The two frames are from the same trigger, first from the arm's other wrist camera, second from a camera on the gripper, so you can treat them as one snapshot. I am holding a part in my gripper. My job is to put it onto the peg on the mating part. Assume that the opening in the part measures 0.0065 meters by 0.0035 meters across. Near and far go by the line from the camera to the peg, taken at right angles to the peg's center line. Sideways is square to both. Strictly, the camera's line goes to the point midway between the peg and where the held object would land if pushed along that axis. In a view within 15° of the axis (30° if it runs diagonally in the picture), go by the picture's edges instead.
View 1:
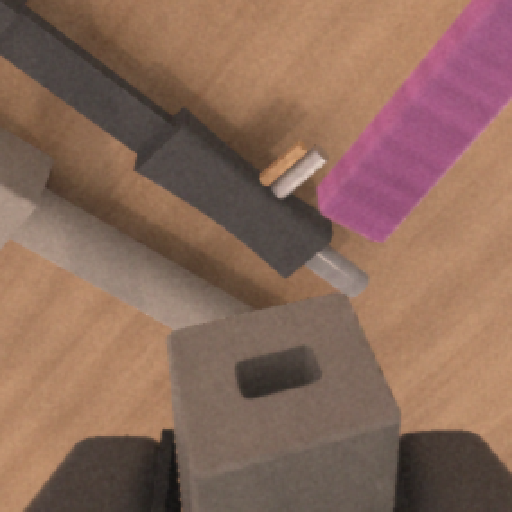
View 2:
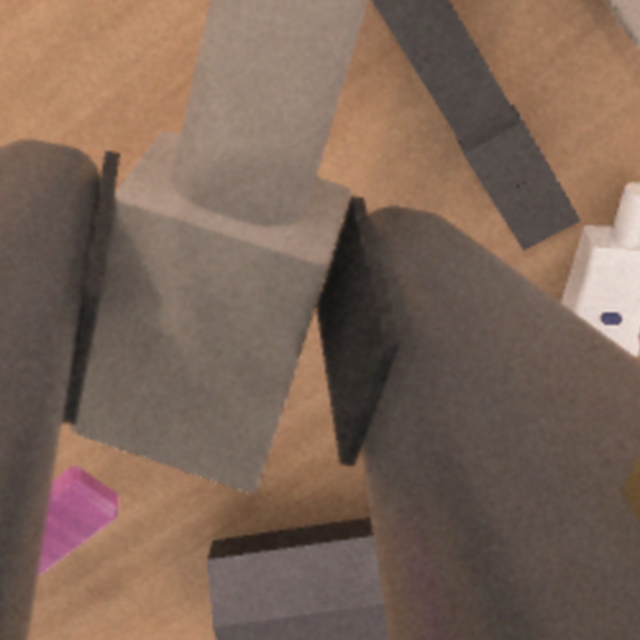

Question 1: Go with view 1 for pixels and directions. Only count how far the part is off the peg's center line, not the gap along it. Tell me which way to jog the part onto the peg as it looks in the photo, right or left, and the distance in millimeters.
Left, 3.6 millimeters

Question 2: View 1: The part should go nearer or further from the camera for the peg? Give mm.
Further, 1.2 mm.

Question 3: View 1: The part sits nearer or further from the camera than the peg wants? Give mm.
Nearer, 1.2 mm.

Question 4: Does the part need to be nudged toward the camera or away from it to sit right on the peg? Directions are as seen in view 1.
Away from it

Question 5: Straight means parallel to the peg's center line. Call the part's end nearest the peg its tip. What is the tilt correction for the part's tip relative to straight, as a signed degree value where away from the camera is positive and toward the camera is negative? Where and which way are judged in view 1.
+20.1°

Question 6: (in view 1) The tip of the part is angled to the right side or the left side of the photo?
It is angled to the left side.

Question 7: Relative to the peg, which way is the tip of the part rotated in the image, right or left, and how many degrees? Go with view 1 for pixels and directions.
Left, 27.7 degrees

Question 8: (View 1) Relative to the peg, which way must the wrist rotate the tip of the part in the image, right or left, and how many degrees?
Right, 27.7 degrees
